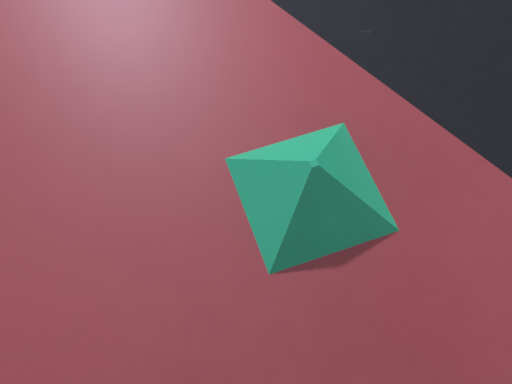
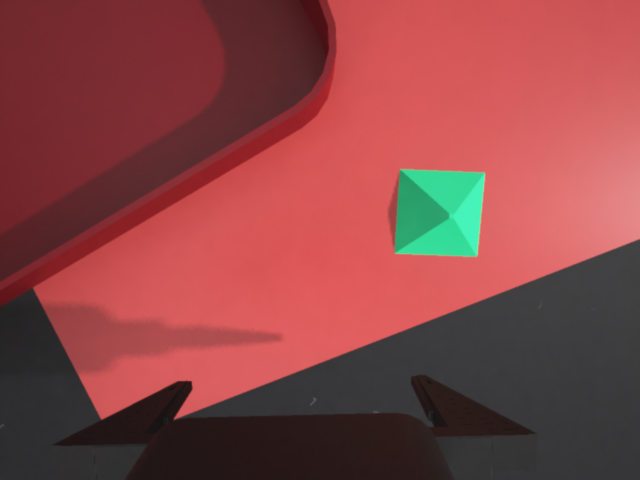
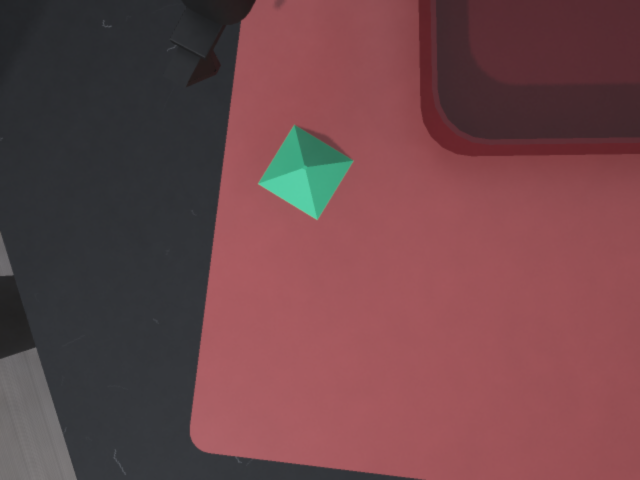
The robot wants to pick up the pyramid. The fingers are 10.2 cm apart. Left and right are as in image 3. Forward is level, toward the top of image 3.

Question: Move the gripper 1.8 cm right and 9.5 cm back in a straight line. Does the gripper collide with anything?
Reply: No
